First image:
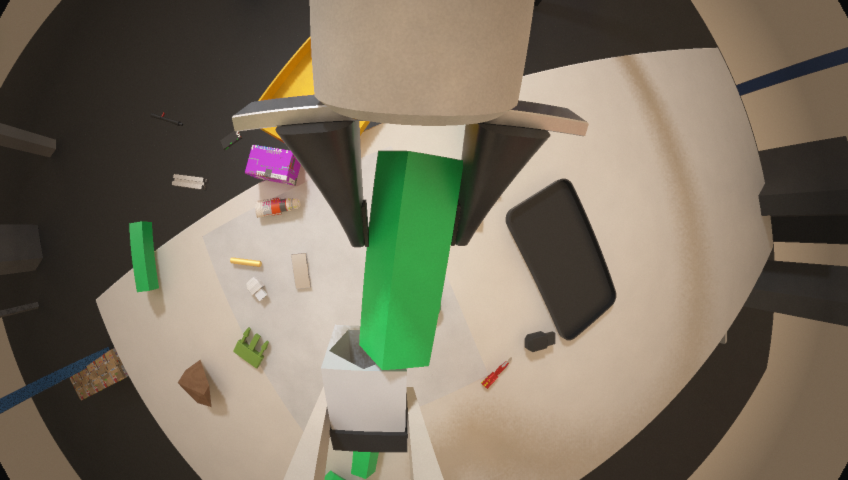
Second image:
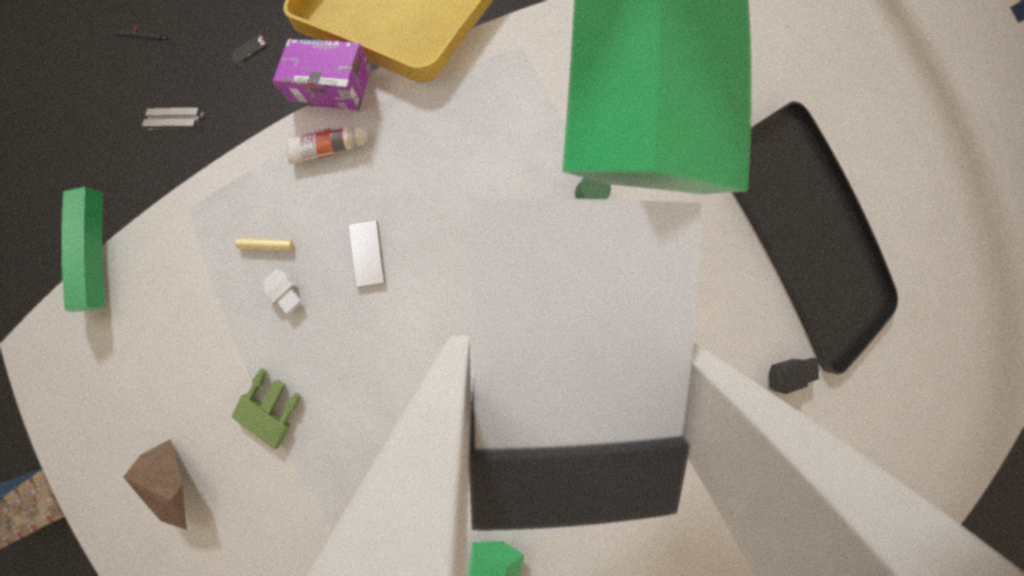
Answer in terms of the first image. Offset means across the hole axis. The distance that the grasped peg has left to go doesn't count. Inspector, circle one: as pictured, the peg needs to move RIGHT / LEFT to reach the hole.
Left
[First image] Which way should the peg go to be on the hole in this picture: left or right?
left
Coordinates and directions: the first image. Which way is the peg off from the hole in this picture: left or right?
right
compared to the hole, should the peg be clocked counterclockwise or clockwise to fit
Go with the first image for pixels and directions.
counterclockwise
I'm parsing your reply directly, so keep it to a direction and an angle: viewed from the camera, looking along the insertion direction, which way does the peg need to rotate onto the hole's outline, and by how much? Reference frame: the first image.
counterclockwise 22°
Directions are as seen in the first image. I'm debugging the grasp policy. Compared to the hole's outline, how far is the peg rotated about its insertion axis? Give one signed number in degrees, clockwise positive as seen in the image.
22°
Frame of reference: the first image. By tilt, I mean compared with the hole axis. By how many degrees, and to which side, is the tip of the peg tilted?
5° to the left
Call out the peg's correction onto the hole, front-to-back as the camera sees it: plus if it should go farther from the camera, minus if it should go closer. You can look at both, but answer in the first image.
+9.6 mm
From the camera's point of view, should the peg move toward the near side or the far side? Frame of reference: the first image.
Toward the far side.
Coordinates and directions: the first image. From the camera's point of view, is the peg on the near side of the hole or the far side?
The near side.
